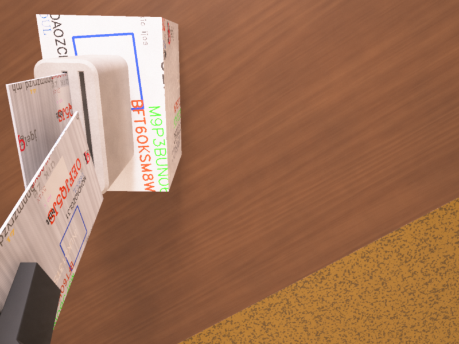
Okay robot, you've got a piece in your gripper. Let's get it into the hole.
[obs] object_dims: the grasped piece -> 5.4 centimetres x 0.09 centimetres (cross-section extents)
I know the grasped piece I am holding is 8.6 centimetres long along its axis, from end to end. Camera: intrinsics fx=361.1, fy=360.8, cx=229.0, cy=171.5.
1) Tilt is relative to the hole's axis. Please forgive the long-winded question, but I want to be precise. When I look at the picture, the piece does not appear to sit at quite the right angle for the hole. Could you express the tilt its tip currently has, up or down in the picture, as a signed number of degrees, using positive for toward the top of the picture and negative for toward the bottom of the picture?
+20°
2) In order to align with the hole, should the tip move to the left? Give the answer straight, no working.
Yes
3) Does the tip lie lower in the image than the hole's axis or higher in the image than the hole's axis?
Lower
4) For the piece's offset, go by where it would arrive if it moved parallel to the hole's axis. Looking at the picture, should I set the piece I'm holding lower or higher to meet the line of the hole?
higher
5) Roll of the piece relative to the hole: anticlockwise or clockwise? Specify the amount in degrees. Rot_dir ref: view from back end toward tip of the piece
Anticlockwise, 1°
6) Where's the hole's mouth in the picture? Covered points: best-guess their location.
[87, 126]
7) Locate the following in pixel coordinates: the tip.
[91, 158]
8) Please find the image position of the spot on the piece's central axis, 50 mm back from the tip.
[53, 236]
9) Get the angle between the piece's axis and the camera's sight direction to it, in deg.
42°
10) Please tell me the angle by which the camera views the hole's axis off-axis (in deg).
24°
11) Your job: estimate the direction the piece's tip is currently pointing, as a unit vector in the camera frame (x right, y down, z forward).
[-0.01, -0.64, 0.77]
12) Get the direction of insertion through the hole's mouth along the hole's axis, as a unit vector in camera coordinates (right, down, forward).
[-0.02, -0.34, 0.94]
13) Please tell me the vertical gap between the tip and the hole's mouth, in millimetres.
15 mm
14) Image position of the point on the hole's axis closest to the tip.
[75, 133]
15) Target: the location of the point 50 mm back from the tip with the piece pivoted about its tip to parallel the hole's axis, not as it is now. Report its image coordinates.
[44, 200]
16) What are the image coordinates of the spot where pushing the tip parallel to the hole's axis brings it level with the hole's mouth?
[100, 150]
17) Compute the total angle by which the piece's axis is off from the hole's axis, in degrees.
20°
